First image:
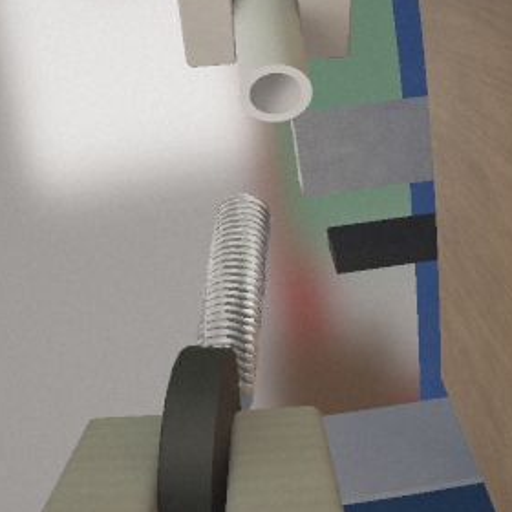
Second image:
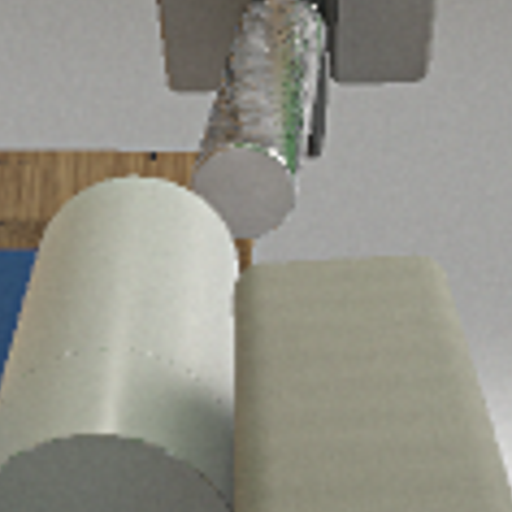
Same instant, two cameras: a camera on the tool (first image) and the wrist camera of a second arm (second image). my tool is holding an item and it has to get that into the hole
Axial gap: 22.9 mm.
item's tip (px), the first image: (244, 212)
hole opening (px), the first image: (275, 94)
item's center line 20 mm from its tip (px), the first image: (230, 317)
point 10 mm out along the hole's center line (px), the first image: (280, 133)
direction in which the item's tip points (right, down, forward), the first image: [0.10, -0.76, 0.64]
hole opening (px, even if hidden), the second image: (137, 271)
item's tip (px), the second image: (242, 193)
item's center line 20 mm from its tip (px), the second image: (268, 86)
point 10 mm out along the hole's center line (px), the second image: (144, 213)
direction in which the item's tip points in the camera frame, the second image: [-0.15, 0.37, -0.92]
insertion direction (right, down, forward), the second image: [-0.04, 0.26, -0.96]
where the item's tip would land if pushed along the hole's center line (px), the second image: (245, 321)
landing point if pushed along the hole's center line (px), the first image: (238, 113)
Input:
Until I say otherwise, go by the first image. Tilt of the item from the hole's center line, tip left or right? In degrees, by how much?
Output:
7 deg right
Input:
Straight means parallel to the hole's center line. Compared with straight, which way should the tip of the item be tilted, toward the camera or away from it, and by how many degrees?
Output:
Toward the camera, 7°
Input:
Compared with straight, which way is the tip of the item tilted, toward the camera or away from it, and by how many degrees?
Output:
Away from the camera, 7°
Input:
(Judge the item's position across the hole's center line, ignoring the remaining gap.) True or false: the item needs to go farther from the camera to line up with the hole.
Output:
False
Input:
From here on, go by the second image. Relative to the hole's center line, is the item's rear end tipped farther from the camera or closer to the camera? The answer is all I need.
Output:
closer
